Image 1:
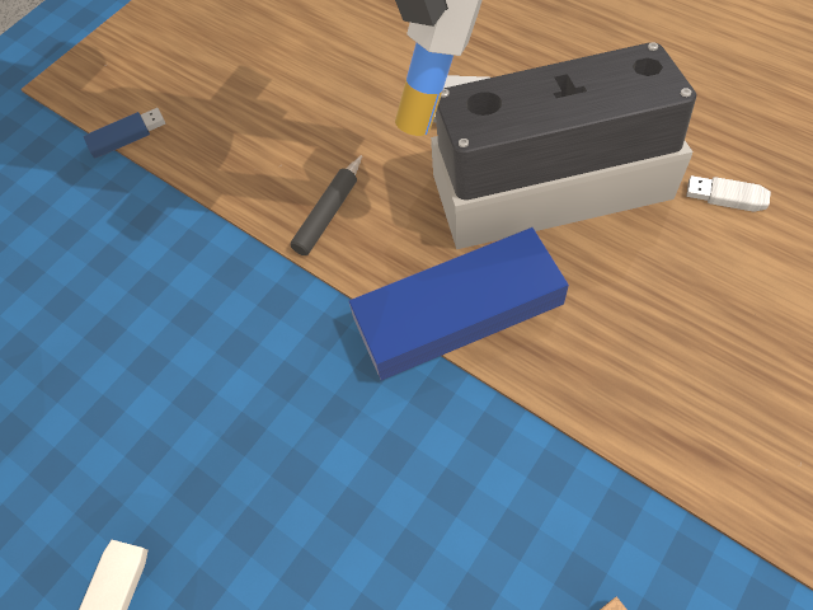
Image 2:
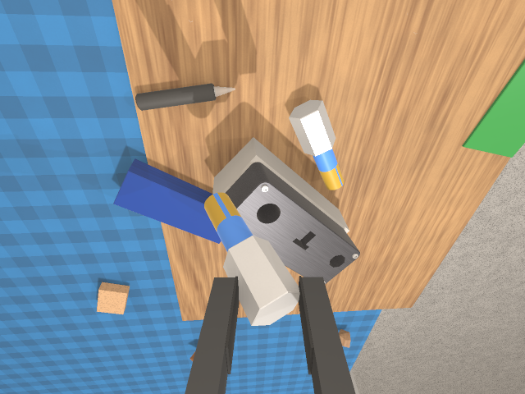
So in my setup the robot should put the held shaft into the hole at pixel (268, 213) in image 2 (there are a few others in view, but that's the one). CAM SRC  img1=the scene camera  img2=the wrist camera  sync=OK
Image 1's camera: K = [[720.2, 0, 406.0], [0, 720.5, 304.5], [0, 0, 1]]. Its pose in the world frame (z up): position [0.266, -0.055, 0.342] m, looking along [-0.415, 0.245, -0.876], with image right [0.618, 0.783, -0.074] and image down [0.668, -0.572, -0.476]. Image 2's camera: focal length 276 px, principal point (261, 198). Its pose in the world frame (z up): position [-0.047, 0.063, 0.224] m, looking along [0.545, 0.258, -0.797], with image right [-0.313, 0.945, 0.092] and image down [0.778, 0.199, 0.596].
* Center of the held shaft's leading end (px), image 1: (412, 124)
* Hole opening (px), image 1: (484, 103)
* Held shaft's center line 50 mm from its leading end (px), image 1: (441, 28)
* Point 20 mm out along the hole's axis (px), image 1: (483, 70)
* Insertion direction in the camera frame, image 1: [0.10, 0.58, 0.81]
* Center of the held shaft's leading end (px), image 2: (216, 202)
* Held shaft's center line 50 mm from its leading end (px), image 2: (249, 260)
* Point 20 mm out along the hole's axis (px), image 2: (274, 230)
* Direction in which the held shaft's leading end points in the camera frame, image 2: [-0.46, -0.62, 0.63]
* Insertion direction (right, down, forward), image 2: [-0.18, -0.51, 0.84]
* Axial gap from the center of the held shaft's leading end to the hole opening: 6.8 mm
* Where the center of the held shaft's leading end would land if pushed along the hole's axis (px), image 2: (216, 197)
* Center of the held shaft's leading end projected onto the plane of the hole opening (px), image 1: (413, 135)
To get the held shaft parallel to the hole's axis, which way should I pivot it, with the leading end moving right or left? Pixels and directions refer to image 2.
Right
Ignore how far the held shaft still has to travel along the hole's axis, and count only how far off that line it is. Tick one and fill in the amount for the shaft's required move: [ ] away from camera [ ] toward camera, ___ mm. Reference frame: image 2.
Away from camera, 23.3 mm
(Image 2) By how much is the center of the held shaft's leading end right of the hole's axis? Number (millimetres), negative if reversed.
-33.5
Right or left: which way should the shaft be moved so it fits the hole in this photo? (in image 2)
right
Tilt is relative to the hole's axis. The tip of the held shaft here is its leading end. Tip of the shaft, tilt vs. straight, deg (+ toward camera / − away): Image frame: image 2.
15°
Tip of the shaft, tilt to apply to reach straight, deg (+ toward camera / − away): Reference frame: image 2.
-15°
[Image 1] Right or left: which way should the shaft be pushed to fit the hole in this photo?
It should be pushed to the right.
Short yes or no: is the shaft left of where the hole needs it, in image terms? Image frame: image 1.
Yes
